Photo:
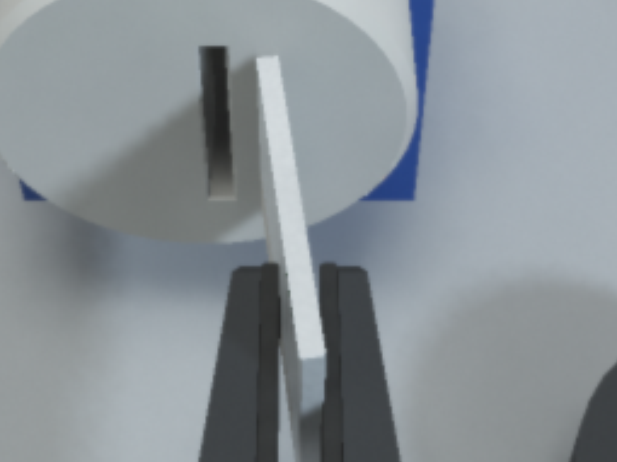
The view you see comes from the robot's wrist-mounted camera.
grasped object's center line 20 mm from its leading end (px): [293, 304]
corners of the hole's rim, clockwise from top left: [198, 48], [225, 48], [234, 199], [209, 199]
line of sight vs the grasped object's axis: 51°
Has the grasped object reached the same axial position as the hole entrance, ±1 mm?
yes
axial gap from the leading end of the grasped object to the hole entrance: 0 mm
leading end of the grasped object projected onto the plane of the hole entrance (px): [269, 130]
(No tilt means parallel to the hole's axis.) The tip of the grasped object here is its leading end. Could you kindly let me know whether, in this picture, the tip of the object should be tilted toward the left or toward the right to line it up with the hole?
The tip should be tilted toward the right.
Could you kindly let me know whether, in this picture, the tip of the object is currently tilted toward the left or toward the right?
The tip is tilted toward the left.
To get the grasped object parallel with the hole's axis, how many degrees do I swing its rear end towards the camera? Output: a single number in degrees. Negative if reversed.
-1
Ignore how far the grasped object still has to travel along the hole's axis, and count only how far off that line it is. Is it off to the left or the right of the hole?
right
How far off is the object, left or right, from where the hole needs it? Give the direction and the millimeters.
5 mm right
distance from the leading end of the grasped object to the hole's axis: 5 mm
